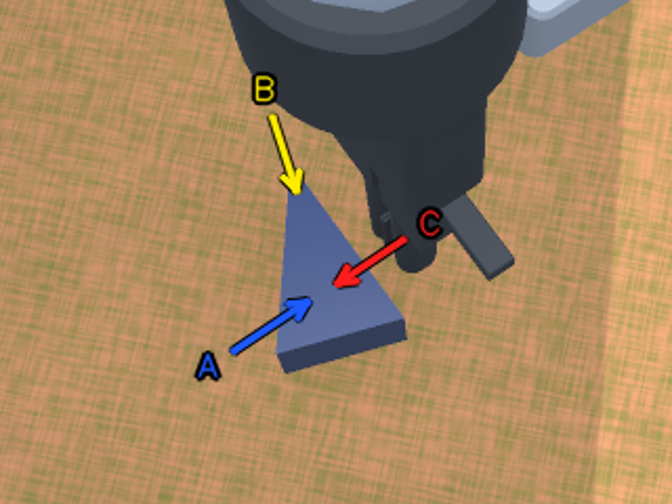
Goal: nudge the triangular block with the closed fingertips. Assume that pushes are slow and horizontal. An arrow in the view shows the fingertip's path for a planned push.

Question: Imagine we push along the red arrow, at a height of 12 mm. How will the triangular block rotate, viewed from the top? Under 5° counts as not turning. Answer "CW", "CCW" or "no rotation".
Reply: no rotation
